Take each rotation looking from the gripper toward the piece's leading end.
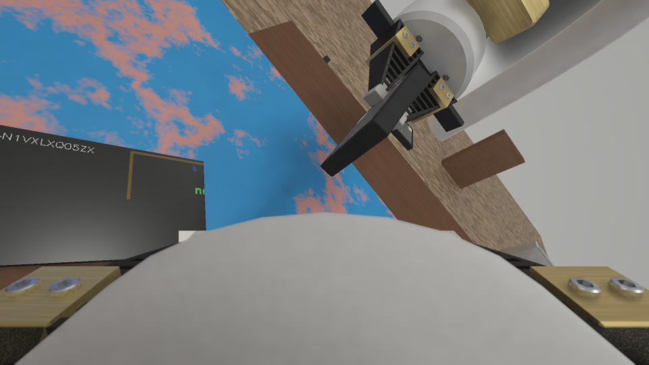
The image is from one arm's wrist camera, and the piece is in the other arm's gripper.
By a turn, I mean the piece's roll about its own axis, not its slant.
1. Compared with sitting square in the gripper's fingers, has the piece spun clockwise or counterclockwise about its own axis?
Clockwise
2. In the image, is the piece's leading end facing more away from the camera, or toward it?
Toward
